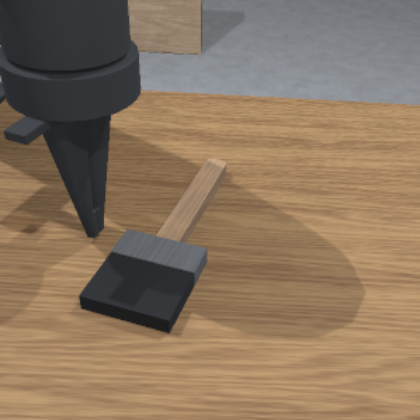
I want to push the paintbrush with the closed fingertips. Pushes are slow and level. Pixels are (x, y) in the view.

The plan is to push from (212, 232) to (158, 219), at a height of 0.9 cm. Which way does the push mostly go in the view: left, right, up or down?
left

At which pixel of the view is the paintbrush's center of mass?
(166, 247)

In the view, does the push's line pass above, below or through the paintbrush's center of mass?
Above it

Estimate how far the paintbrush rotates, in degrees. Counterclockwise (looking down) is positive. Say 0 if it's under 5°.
20
